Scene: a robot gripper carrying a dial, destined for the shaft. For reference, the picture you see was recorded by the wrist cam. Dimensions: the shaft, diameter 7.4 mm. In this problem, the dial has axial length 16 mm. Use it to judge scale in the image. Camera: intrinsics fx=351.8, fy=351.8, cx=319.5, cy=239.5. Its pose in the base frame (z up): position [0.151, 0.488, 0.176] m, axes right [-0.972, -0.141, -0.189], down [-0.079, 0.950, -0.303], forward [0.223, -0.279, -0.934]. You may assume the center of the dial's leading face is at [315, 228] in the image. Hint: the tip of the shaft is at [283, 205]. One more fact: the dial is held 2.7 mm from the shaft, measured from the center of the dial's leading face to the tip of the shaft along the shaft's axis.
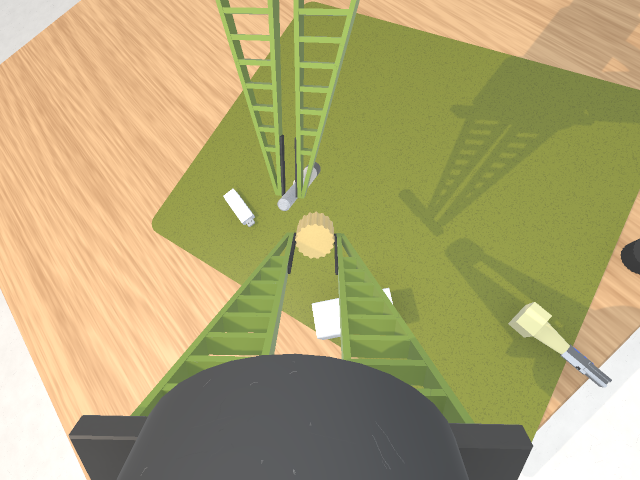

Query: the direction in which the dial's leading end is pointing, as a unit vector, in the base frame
[0.22, -0.69, -0.69]

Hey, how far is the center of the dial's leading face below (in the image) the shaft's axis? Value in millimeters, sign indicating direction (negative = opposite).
+10.7

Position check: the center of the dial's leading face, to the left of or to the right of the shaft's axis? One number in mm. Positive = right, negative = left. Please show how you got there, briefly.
Leading end at [315, 228], shaft at [283, 205]
Gap along the axis ≈ 2.7 mm
Pushed straight on, it lands at [316, 226]
Its miss has a component of 33.4 px right
Scale that way ≈ 1.71 px/mm
Offset = 33.4 / 1.71 = 19.5 mm
So: +19.5

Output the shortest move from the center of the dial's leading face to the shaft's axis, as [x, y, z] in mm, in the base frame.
[19.1, -8.0, 8.2]

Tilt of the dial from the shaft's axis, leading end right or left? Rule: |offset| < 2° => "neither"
left

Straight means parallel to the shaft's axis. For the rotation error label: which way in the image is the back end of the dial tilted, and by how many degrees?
Right, 12°

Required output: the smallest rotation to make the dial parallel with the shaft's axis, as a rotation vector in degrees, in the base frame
[-1, 9, -9]
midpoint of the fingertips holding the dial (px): [315, 236]
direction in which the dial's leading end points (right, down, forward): [0.02, -0.46, 0.89]
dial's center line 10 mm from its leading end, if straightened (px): [311, 236]
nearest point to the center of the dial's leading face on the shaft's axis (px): [281, 207]
